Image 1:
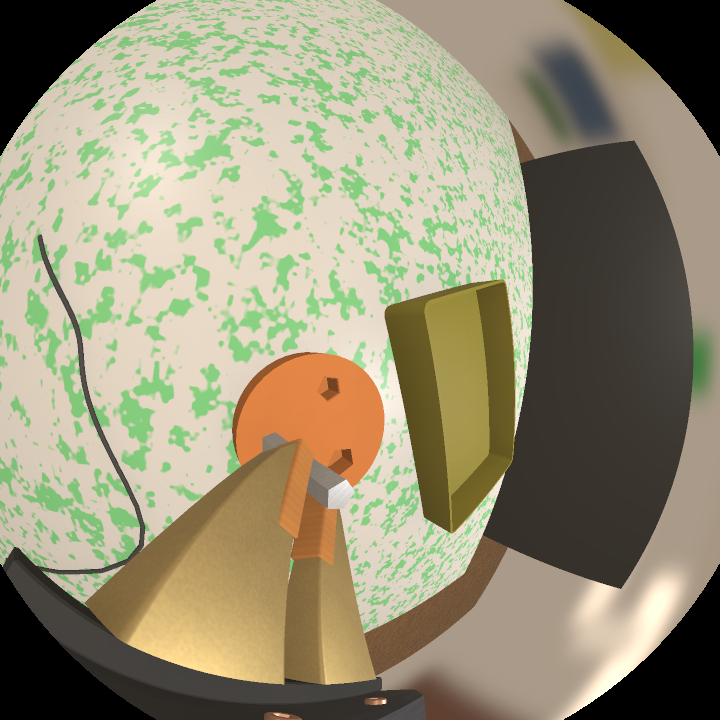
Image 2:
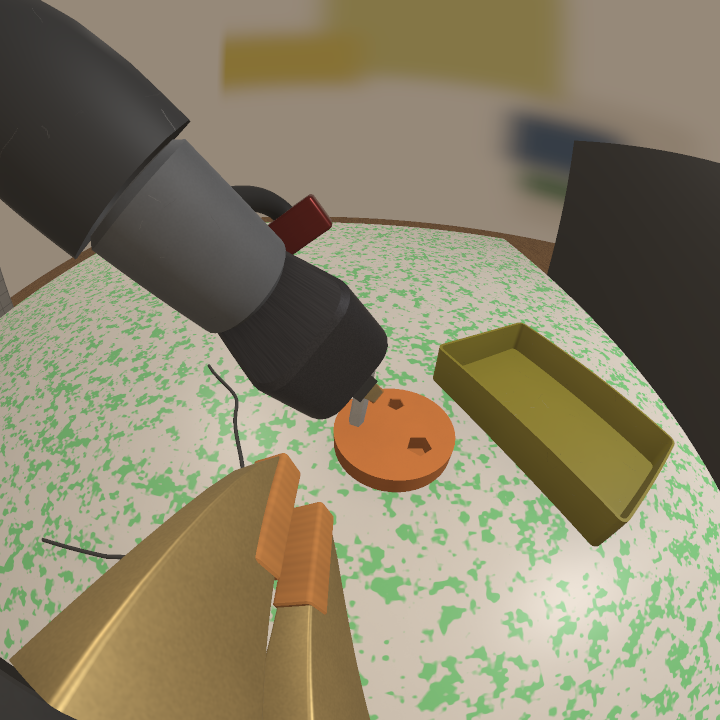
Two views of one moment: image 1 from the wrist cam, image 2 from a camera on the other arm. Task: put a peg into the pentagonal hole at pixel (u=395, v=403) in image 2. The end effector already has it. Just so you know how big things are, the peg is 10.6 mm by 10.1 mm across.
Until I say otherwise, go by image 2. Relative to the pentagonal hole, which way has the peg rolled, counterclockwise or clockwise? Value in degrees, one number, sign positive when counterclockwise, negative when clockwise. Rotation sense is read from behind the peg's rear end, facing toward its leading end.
21
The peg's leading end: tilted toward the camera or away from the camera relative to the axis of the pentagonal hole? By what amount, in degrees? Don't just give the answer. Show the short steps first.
If it were straight, the peg would be seen about 43° from end-on
It's seen about 46° from end-on
Its rear end leans 46 - 43 = 3° away from the camera, so its leading end points toward the camera
Answer: Toward, 3 deg
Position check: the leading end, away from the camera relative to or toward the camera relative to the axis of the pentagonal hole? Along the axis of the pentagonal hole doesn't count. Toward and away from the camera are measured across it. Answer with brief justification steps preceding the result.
Image 2: leading end at [355, 421], pentagonal hole at [395, 403]
Image 1: leading end at [271, 443], pentagonal hole at [329, 388]
Let g be the gap along the axis, d the offset away from image 2's camera, and s the offset to the right in image 2
s ≈ -27.3 mm
In image 2 it looks -16.4 mm out along the axis: 0.73 g + 0.68 d + 0.05 s = -16.4
In image 1 it looks 32.8 mm across the axis (down is positive): -0.99 d - 0.14 s = 32.8
Solving: g = 6.7 mm, d = -29.3 mm
Answer: Toward
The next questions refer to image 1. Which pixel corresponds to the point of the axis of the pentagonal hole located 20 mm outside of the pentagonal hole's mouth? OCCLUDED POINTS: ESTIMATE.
[350, 396]
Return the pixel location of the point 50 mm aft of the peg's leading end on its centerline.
[337, 494]
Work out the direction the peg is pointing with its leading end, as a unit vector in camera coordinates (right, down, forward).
[-0.66, -0.05, 0.75]
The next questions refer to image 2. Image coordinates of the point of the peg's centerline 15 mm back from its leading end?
[359, 405]
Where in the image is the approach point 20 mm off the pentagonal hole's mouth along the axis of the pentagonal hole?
[398, 383]
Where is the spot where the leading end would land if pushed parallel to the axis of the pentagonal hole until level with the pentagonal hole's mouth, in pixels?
[355, 428]
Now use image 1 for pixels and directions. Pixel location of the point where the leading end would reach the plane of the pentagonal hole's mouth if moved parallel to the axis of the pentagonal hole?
[267, 438]
